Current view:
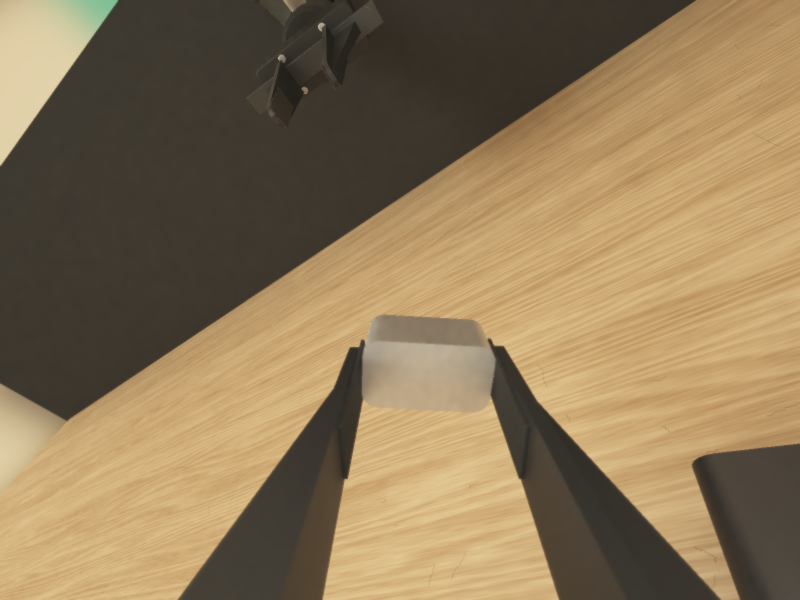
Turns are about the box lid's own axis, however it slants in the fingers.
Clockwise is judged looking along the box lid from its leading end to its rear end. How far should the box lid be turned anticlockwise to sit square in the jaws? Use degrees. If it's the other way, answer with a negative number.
-4
